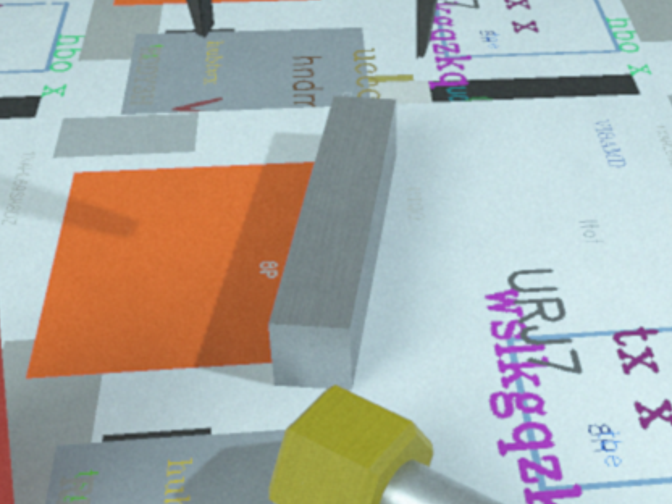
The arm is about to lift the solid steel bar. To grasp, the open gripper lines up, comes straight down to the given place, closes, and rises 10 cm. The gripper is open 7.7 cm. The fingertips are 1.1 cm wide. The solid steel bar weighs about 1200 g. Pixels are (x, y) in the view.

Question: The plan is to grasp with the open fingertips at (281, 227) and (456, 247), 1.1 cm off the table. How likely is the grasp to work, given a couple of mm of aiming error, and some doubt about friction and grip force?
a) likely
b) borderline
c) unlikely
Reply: a
